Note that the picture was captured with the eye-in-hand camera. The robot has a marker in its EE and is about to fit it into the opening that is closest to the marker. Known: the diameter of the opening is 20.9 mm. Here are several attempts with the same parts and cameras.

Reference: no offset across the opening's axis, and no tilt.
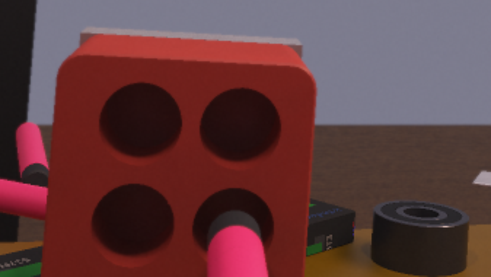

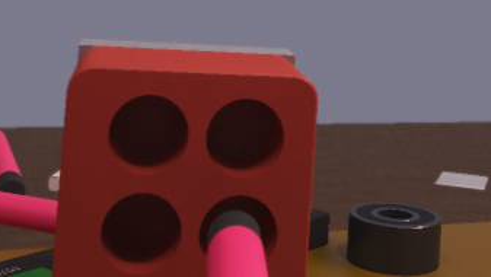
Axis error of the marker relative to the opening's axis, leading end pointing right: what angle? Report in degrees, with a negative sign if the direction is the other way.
3
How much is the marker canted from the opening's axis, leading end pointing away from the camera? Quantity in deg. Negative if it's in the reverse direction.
1
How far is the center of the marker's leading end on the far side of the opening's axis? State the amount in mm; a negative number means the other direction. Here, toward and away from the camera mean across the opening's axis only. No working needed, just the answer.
-5.0

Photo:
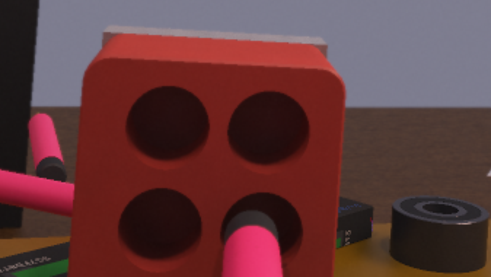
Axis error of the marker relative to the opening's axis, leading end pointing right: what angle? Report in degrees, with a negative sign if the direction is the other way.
2
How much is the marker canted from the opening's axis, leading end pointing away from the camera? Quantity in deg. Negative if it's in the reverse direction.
1
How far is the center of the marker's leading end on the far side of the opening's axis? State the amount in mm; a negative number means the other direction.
-0.6

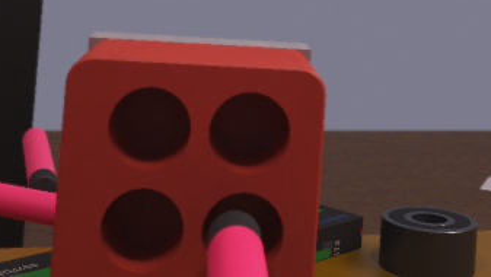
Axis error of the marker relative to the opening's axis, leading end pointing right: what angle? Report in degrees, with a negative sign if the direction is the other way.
0
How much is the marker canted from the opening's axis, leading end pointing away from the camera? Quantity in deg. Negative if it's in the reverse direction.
0
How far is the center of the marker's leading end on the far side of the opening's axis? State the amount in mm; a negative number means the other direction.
-1.2

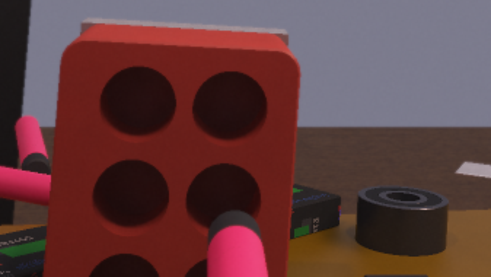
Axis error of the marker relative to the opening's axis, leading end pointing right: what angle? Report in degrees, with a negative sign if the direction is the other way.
0
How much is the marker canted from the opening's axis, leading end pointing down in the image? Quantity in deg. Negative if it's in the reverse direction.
0
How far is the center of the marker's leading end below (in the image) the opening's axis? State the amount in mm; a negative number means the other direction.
1.3

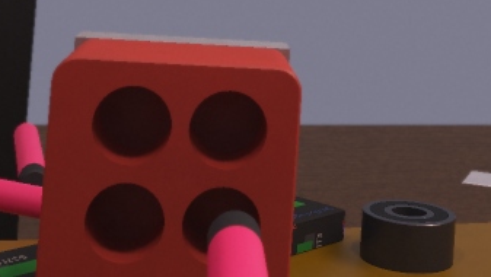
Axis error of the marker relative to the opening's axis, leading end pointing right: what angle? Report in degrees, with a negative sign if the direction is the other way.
0
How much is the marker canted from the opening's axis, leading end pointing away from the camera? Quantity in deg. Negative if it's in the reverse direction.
0
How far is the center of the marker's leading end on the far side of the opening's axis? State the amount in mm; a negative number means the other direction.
-2.2
